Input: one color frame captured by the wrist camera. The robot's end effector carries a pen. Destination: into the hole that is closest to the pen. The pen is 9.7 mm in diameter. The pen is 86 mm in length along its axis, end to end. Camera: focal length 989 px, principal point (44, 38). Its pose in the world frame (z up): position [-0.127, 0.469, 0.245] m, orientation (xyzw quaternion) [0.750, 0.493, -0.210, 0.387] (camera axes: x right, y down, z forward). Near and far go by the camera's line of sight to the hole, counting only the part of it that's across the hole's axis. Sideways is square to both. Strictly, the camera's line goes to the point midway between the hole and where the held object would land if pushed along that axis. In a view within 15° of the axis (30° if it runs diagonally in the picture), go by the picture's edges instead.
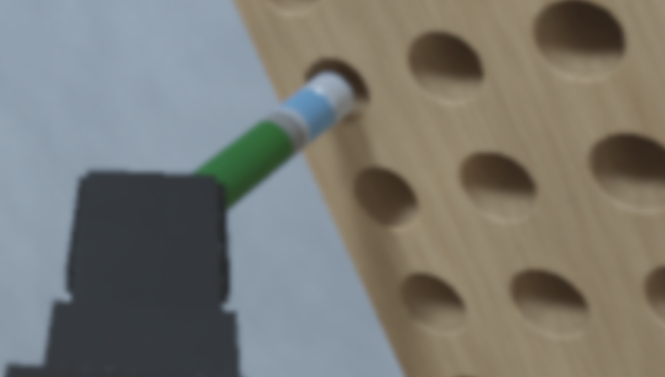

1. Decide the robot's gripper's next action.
It's lined up and straight, so slide it straight in.

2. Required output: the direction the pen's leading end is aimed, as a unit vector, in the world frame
[0.00, 0.00, -1.00]

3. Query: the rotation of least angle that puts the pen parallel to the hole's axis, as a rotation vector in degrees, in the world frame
[0, 0, 0]

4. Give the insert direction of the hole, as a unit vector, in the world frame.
[0.00, 0.00, -1.00]

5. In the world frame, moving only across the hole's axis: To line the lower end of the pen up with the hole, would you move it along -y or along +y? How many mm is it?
0 mm

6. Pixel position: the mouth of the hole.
(336, 90)

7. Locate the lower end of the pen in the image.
(334, 93)

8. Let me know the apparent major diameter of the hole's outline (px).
71

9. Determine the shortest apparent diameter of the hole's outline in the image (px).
54

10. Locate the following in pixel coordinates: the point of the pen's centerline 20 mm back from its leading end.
(283, 134)

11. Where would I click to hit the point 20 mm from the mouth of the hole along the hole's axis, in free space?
(284, 131)

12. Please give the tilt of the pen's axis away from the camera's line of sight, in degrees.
40.3

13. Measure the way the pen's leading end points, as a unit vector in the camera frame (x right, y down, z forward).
[0.70, -0.37, 0.61]

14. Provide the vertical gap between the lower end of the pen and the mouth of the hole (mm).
1

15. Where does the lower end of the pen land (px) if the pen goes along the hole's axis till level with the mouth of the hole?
(337, 91)
